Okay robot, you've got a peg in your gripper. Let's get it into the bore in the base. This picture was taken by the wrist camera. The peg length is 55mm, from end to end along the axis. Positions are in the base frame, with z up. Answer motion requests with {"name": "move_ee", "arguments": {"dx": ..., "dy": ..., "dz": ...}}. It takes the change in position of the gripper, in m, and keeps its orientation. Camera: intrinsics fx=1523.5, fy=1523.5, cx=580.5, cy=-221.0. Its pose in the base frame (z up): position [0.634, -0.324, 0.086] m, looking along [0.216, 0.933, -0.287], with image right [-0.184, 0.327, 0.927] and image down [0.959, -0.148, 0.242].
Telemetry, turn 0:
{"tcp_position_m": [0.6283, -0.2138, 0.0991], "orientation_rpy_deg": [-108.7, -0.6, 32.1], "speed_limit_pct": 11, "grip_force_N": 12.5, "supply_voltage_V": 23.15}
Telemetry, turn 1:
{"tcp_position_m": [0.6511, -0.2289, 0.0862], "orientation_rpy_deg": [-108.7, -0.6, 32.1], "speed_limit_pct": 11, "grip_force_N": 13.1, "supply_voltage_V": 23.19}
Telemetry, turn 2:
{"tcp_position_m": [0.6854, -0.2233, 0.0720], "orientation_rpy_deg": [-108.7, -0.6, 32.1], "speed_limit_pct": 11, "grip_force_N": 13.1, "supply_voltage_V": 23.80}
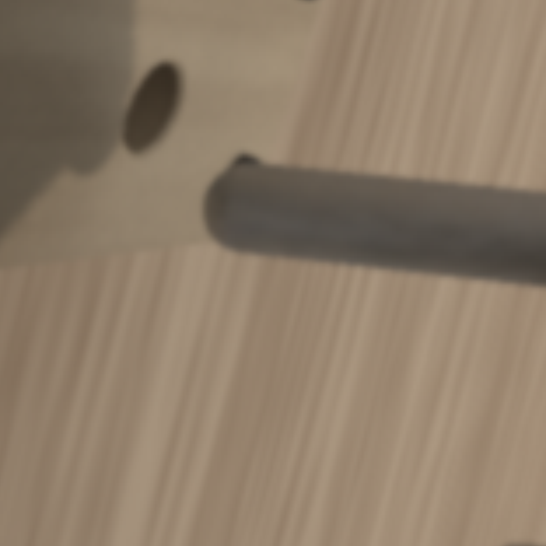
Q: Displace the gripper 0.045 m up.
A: {"name": "move_ee", "arguments": {"dx": 0.0000, "dy": 0.0000, "dz": 0.0450}}
